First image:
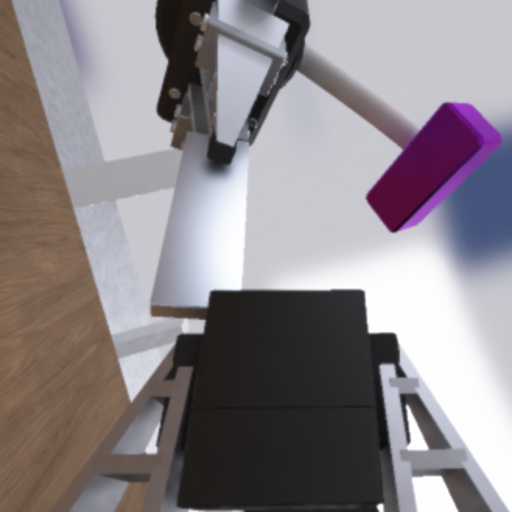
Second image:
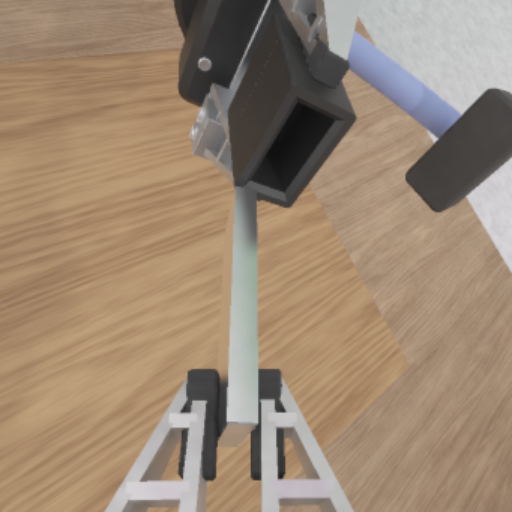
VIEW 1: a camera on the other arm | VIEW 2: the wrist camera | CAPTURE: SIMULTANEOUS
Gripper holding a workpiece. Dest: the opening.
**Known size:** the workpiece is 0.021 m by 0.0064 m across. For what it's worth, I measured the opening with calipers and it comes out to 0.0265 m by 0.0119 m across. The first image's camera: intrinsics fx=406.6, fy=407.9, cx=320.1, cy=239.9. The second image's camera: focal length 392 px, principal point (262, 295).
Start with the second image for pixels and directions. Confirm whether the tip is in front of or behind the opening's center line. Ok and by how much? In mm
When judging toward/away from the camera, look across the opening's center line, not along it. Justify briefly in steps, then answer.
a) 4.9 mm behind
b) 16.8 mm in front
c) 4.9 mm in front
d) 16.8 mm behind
The second image: tip at (239, 212), opening at (291, 156)
The first image: tip at (195, 313), opening at (289, 309)
Let g be the gap along the axis, d the offset away from the second image's camera, and s the offset to the right in the second image
s ≈ -17.4 mm
In the second image it looks 12.1 mm out along the axis: 0.62 g + 0.78 d + 0.1 s = 12.1
In the first image it looks -1.5 mm out along the axis: 0.9 g + 0.23 d + 0.37 s = -1.5
Solving: g = 1.2 mm, d = 16.8 mm
Answer: d
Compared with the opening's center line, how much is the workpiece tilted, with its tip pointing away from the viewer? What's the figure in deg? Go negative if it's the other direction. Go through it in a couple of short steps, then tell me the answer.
Tip at (239, 212)
50 mm back along its center line: (235, 362)
If it were straight, that would be at (253, 360)
The difference has a component of 0.4 px away from the viewer
At about 1.79 px/mm, that's 0.4 / 1.79 = 0.2 mm
Its rear end leans asin(0.2 / 50) = 0° that way
Answer: 0
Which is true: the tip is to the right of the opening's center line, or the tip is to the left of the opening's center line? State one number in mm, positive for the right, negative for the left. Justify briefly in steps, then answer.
Tip at (239, 212), opening at (291, 156)
Gap along the axis ≈ 1.1 mm
Pushed straight in, it lands at (239, 210)
Its miss has a component of 59.0 px to the left
Scale that way ≈ 3.4 px/mm
Offset = 59.0 / 3.4 = 17.4 mm
Answer: -17.4
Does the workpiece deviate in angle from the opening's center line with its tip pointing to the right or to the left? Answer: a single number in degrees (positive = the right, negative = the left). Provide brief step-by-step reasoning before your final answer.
Tip at (239, 212)
50 mm back along its center line: (235, 362)
If it were straight, that would be at (253, 360)
The difference has a component of 18.5 px to the left
At about 4.11 px/mm, that's 18.5 / 4.11 = 4.5 mm
Its rear end leans asin(4.5 / 50) = 5° that way, so its tip points to the right
Answer: 5
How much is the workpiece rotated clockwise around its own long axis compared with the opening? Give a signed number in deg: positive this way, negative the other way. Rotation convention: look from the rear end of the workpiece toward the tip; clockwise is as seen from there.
-15
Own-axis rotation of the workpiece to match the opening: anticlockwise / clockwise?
Clockwise
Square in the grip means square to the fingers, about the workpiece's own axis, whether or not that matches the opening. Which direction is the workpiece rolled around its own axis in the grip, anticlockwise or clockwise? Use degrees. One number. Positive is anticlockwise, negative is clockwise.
-12
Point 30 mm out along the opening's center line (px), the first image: (292, 211)
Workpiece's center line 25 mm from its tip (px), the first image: (205, 236)
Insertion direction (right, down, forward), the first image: [0.02, 0.82, -0.57]
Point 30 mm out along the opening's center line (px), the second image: (309, 237)
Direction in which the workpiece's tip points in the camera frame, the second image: [-0.01, -0.84, 0.54]
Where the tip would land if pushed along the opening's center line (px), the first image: (194, 318)
